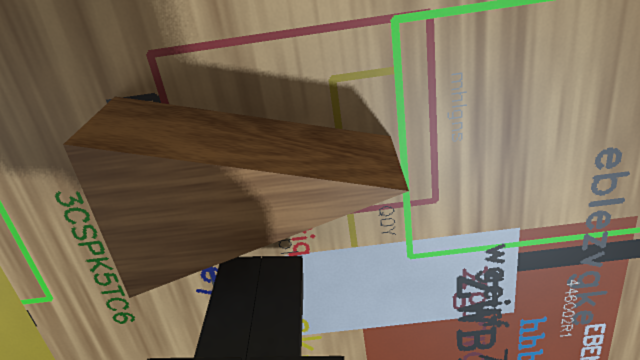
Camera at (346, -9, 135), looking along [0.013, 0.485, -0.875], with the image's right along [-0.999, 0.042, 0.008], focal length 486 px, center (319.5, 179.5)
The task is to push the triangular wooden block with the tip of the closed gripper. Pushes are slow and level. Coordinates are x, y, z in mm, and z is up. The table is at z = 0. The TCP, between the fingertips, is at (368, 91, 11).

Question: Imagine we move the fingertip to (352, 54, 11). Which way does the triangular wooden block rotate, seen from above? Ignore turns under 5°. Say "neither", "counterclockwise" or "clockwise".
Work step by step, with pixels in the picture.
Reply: The push goes from (263, 268) to (305, 163).
In the picture, it goes mostly up.
The center of mass is at (212, 183). Projected to the push's height, it's at (215, 174).
The push's line passes right of the center of mass.
Pushing up, right of the center of mass, turns it counterclockwise.
Answer: counterclockwise
